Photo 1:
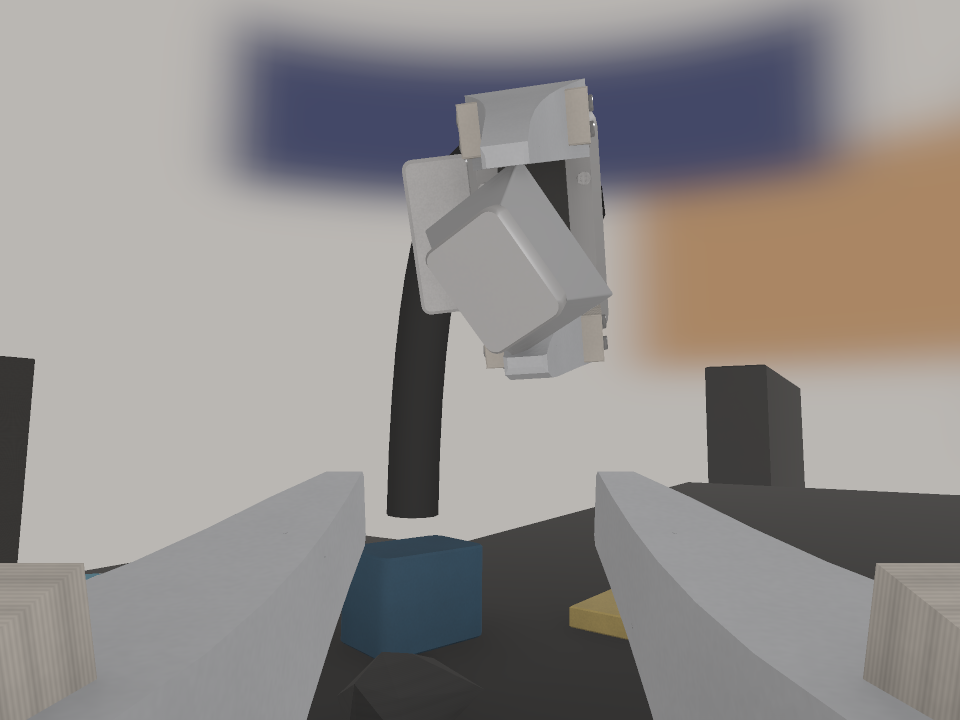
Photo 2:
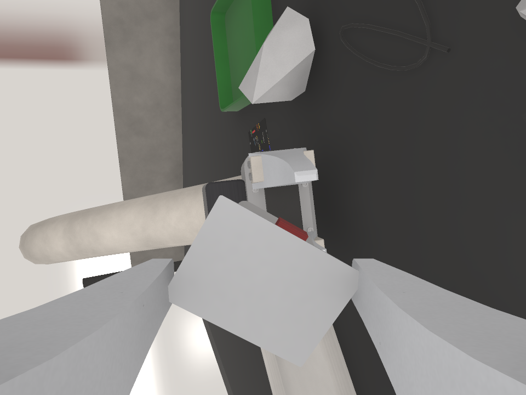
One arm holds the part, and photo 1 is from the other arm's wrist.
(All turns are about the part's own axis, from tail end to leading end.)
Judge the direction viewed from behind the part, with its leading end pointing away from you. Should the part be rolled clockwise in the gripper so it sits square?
No
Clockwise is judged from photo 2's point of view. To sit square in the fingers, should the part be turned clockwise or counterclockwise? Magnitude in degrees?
30.2° counterclockwise
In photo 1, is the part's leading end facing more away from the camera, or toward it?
Toward
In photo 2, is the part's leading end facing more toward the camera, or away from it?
Away
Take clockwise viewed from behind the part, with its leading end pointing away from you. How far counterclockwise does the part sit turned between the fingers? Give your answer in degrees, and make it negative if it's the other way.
-30.2
